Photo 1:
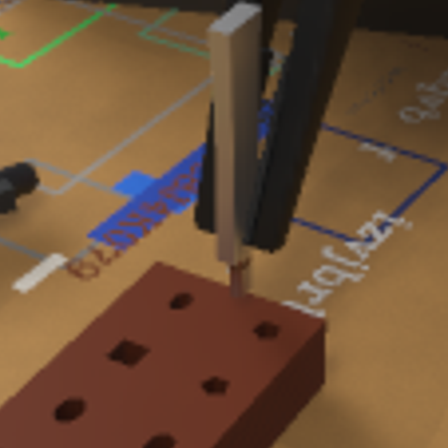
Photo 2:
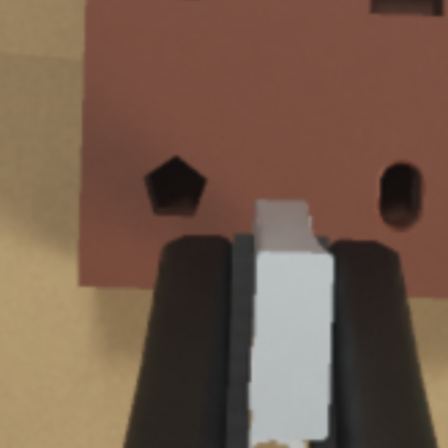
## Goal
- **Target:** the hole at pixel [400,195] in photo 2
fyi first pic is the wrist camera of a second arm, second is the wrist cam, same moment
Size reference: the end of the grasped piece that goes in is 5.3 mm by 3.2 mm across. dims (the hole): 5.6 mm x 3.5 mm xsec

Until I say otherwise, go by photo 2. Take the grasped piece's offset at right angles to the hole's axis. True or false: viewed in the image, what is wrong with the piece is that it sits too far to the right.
False
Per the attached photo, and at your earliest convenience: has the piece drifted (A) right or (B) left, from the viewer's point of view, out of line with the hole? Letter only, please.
B
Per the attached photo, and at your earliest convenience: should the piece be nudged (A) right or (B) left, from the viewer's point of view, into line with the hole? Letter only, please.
A
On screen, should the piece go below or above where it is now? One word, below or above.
above
